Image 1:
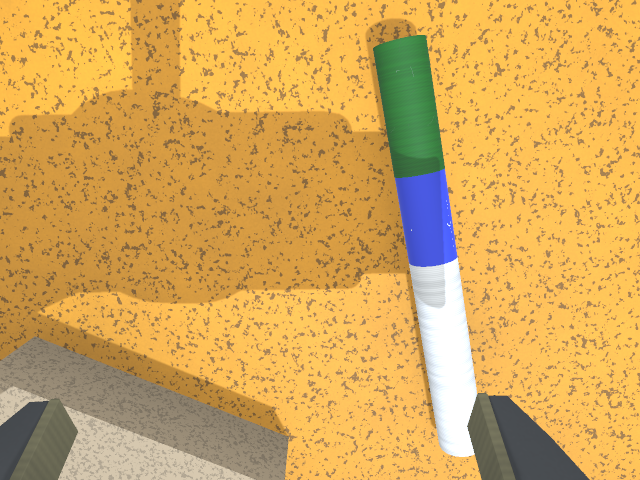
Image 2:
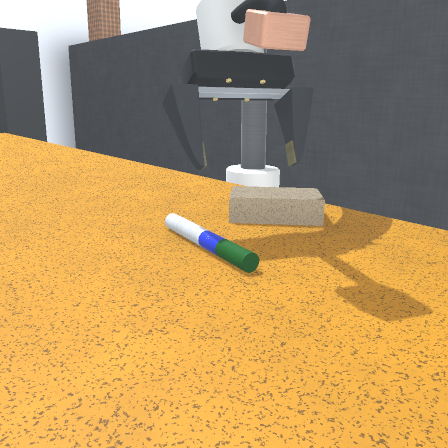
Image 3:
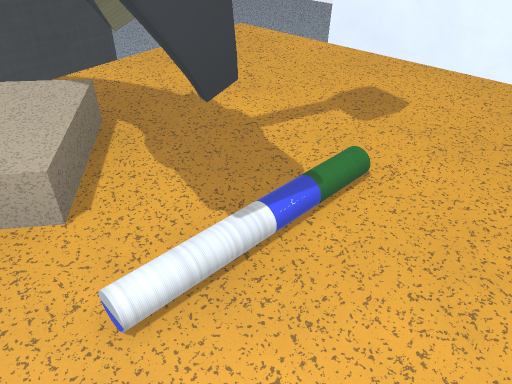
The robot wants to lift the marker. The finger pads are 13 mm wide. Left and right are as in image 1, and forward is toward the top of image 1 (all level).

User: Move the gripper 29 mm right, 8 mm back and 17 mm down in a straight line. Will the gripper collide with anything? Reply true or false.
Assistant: false
